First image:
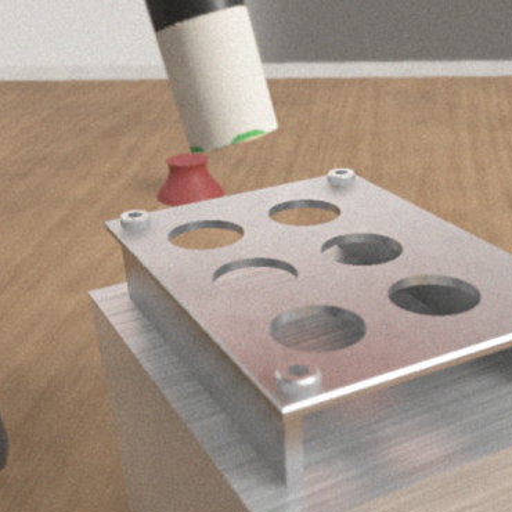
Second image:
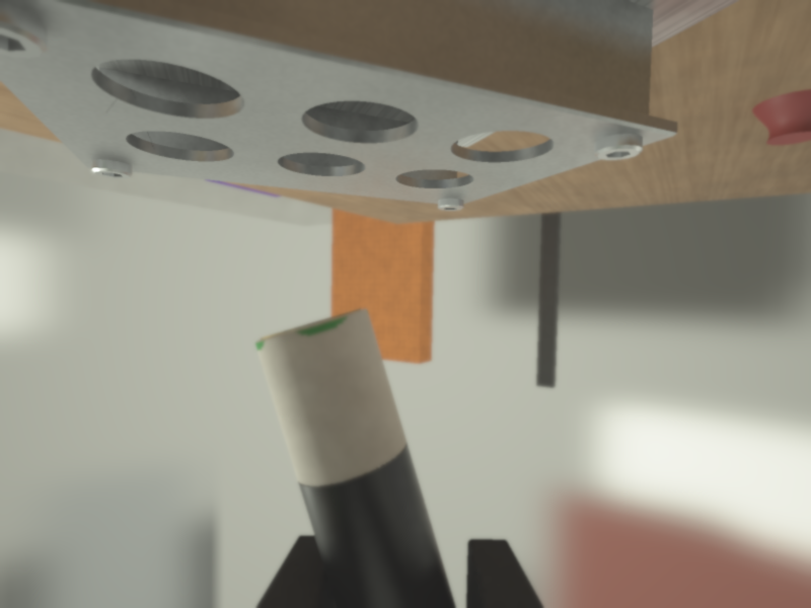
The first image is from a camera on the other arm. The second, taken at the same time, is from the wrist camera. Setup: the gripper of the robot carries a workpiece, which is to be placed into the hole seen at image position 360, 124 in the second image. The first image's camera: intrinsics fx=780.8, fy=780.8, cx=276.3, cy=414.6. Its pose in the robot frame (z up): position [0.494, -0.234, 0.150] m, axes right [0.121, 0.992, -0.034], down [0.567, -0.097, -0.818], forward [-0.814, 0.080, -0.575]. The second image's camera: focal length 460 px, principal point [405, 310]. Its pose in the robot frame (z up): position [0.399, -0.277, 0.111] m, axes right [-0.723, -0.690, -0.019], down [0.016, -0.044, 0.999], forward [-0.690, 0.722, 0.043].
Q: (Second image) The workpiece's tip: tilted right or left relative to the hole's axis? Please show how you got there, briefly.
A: Tip at [311, 322]
30 mm back along its center line: [380, 547]
If it were straight, that would be at [309, 556]
The difference has a component of 70.6 px right
At about 7.91 px/mm, that's 70.6 / 7.91 = 8.9 mm
Its back end leans asin(8.9 / 30) = 17° that way, so its tip points left
Final answer: Left

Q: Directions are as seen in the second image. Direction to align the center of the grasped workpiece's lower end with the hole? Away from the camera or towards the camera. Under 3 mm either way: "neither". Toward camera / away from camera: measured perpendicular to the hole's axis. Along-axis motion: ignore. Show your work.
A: The second image: tip at [311, 322], hole at [360, 124]
The first image: tip at [234, 142], hole at [255, 275]
Let g be the gap along the axis, d the offset away from the second image's camera, and s the offset to the right in the second image
s ≈ -6.1 mm
In the second image it looks 23.3 mm out along the axis: 0.94 g + 0.33 d + 0.02 s = 23.3
In the first image it looks -2.1 mm across the axis (right is positive): 0.77 d - 0.64 s = -2.1
Solving: g = 27.7 mm, d = -7.8 mm
Final answer: Away

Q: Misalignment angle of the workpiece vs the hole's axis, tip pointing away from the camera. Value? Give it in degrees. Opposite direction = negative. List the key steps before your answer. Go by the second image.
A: If it were straight, the workpiece would be seen about 94° from end-on
It's seen about 90° from end-on
Its back end leans 94 - 90 = 4° towards the camera, so its tip points away from the camera
Final answer: 4

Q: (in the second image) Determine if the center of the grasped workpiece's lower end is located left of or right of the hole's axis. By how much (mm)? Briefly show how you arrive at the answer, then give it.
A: Tip at [311, 322], hole at [360, 124]
Gap along the axis ≈ 27.6 mm
Pushed straight in, it lands at [313, 98]
Its miss has a component of 47.1 px left
Scale that way ≈ 7.67 px/mm
Offset = 47.1 / 7.67 = 6.1 mm
Final answer: Left, 6.1 mm
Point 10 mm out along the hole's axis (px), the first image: [252, 224]
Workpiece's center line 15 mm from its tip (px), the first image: [205, 41]
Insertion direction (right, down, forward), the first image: [0.03, 0.82, 0.57]
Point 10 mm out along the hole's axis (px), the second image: [359, 196]
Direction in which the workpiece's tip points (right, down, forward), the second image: [-0.28, -0.96, -0.03]
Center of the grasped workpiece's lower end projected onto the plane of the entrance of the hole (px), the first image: [244, 299]

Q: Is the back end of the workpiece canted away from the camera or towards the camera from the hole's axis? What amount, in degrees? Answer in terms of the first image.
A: Away, 12°

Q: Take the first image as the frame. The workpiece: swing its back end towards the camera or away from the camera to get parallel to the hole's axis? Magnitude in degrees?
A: Towards, 12°

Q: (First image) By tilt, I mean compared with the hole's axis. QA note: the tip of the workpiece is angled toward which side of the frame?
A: Right
